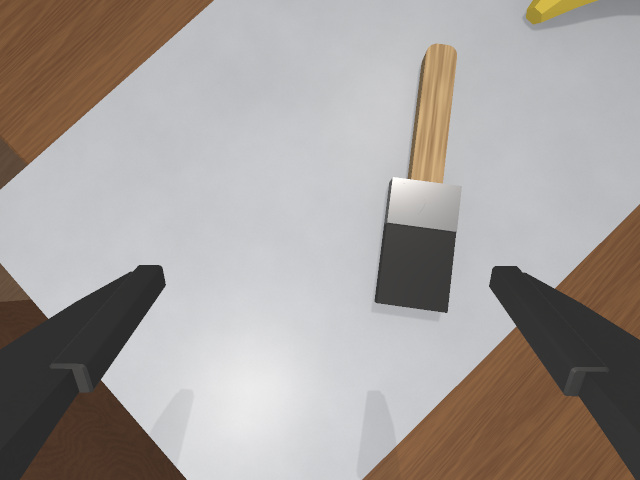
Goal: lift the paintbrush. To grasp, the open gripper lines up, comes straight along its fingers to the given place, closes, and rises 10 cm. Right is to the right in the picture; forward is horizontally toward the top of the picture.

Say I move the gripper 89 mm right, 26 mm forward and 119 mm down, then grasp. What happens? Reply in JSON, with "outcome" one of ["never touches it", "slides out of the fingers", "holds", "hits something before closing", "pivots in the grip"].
{"outcome": "hits something before closing"}
